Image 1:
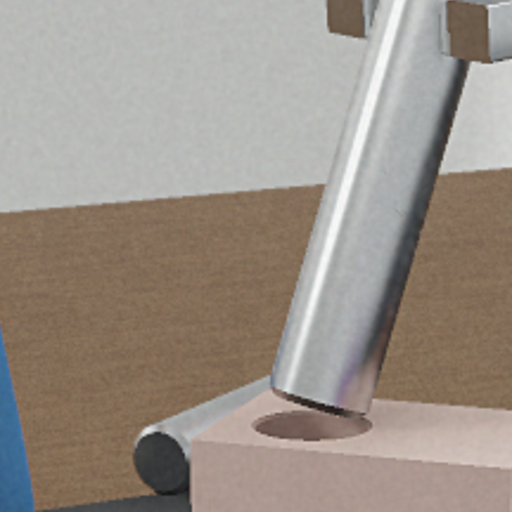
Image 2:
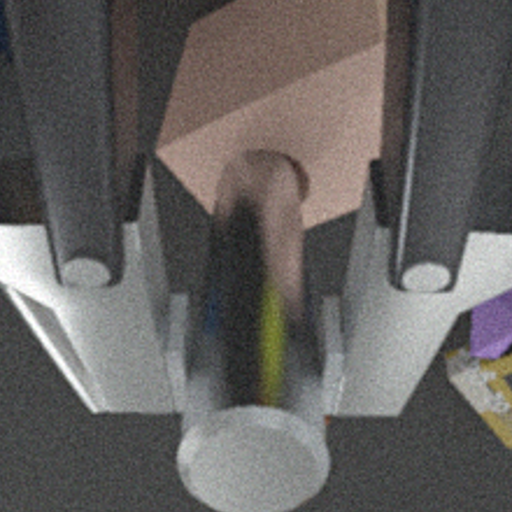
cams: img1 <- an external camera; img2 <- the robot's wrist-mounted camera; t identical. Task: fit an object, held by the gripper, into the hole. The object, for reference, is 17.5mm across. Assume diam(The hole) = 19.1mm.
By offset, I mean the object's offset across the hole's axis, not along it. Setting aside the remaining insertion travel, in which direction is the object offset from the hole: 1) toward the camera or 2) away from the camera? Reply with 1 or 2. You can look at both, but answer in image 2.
1
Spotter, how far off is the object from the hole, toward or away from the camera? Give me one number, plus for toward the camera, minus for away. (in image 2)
+2 mm
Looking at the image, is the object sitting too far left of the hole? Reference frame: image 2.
Yes
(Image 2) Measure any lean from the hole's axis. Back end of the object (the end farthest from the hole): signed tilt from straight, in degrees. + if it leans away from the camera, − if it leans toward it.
-19°
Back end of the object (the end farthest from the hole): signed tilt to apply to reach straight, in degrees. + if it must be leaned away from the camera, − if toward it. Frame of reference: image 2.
19°
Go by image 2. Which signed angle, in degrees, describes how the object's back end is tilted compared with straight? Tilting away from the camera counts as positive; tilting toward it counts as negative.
-19°
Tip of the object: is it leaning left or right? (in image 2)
Left.
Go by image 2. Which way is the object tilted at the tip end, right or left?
Left
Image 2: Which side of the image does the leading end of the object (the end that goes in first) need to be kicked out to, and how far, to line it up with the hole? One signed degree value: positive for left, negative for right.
-2°
